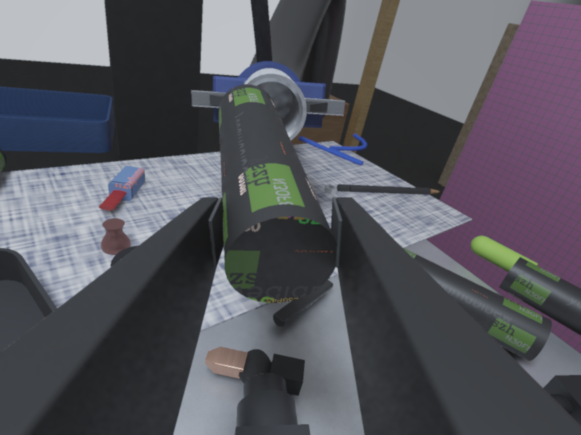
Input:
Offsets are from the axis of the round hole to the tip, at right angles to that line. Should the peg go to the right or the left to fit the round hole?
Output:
It should go to the right.

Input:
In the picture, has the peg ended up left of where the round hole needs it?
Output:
Yes

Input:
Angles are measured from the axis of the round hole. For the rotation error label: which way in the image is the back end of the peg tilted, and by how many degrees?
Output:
Right, 6°

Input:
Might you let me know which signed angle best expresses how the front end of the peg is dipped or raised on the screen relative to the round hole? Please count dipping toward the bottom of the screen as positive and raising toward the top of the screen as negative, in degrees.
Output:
-10°

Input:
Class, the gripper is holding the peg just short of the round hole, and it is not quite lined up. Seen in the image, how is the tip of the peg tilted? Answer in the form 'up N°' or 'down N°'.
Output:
up 10°
